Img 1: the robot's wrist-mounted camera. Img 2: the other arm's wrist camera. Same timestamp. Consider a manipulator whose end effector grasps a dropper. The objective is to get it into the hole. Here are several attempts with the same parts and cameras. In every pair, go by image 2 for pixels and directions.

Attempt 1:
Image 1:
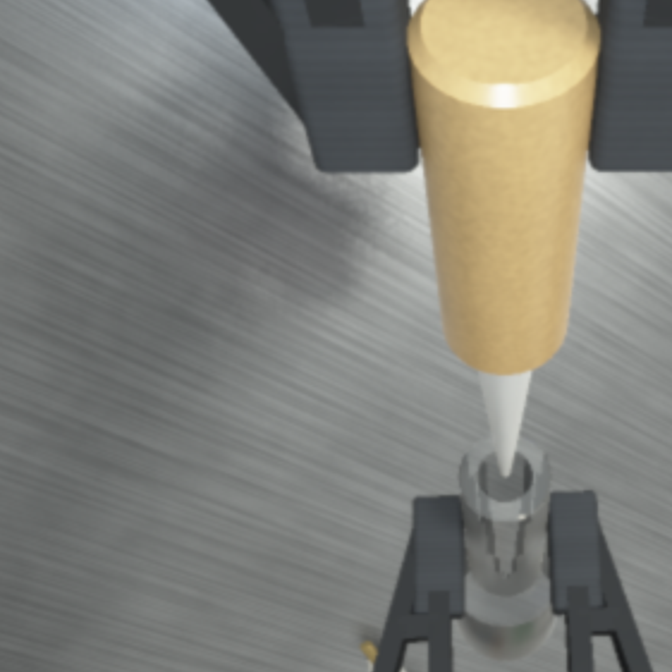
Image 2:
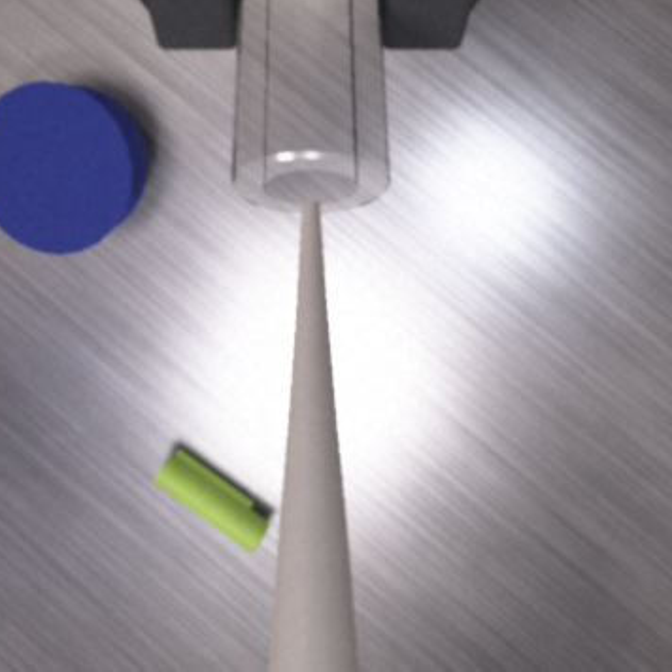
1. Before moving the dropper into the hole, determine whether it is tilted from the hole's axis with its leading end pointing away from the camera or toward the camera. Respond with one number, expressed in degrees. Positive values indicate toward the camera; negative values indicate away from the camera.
0

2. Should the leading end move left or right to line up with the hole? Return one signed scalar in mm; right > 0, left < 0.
0

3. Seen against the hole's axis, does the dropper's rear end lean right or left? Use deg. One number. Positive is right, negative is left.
0

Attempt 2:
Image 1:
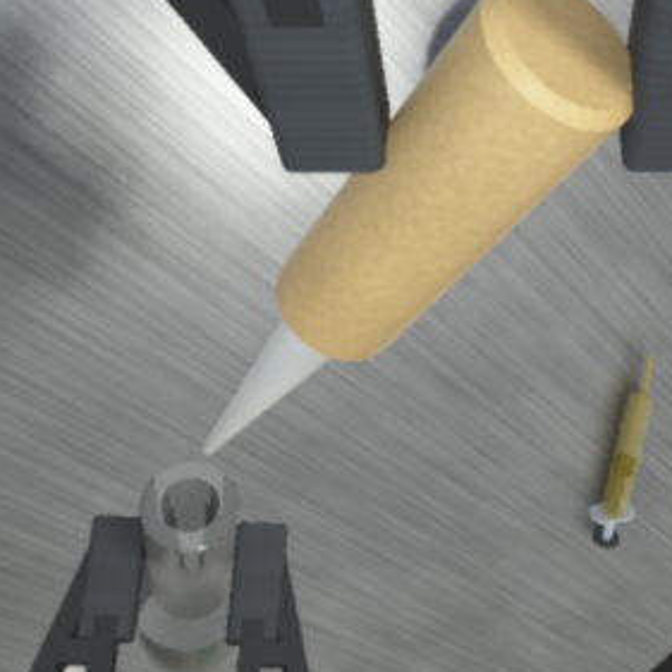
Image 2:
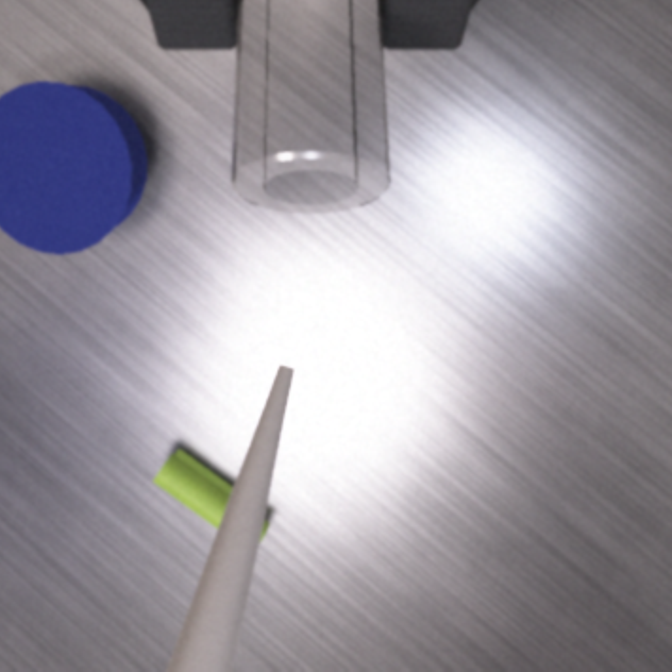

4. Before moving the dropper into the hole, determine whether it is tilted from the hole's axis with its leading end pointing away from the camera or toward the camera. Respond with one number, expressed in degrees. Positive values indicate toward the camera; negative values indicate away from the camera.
0

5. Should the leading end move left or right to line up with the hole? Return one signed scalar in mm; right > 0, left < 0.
2

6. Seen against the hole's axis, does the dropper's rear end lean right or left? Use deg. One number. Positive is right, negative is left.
-16

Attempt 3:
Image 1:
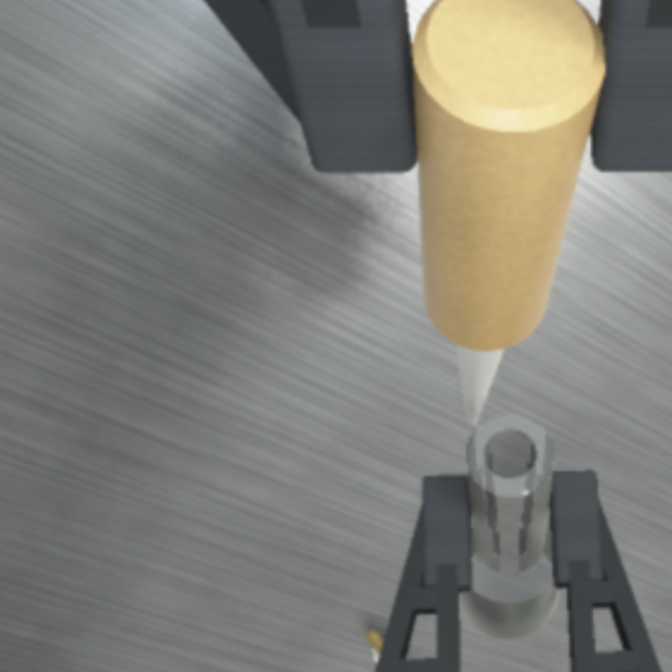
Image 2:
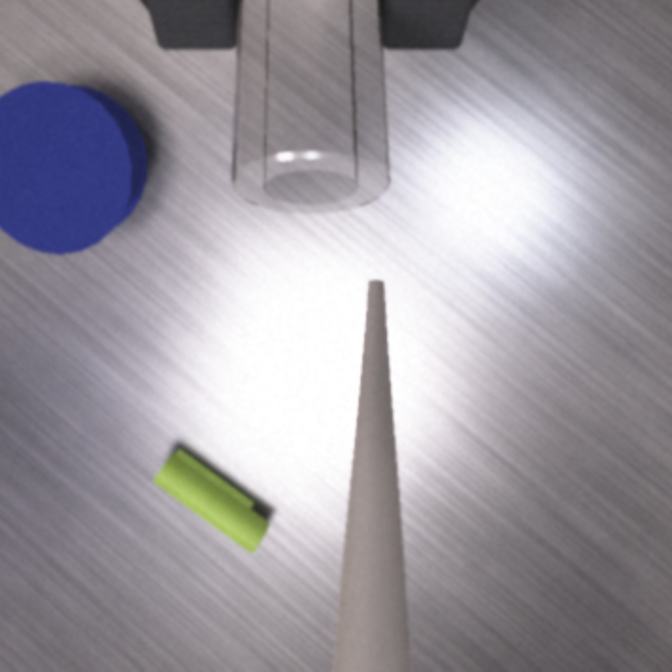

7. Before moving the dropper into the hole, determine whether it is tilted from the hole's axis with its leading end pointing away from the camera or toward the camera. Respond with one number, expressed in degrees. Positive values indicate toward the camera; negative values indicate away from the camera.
-7

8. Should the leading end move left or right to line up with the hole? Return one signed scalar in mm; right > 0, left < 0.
-6

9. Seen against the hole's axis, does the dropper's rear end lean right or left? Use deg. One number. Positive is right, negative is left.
-3
